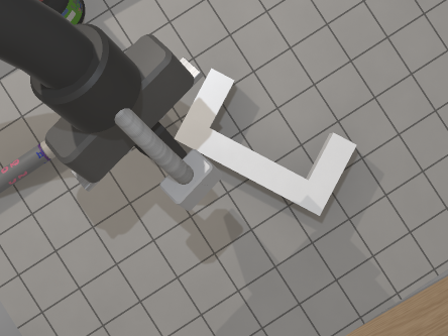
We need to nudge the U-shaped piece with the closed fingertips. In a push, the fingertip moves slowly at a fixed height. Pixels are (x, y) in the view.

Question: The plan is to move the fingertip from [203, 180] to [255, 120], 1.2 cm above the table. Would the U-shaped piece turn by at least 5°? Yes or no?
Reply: Yes
